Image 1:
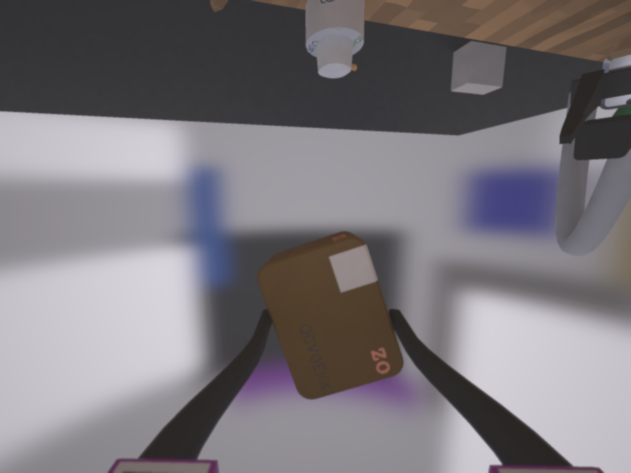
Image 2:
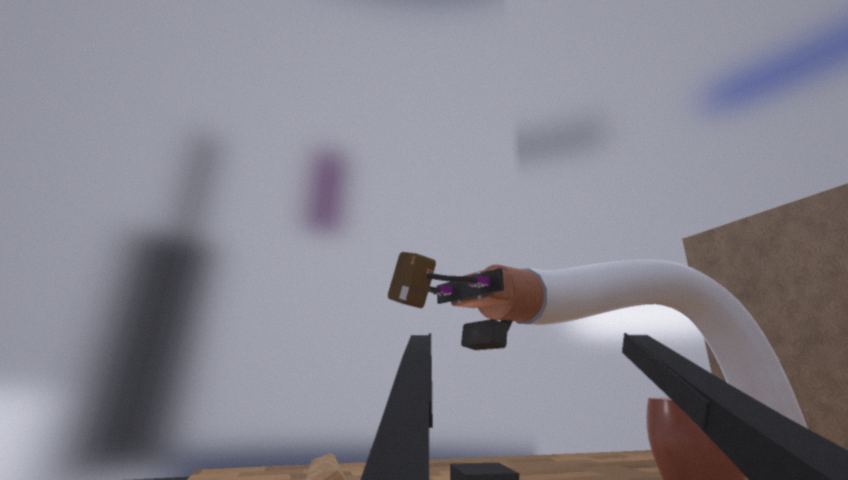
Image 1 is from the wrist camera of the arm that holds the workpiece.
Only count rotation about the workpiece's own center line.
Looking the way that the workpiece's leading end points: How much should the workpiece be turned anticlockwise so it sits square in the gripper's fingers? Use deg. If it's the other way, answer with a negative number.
-18.1
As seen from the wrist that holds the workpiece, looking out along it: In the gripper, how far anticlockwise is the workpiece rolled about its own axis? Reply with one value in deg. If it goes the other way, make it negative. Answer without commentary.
18.1
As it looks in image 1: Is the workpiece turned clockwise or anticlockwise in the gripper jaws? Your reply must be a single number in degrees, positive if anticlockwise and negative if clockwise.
18.1
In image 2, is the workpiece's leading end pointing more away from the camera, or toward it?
toward
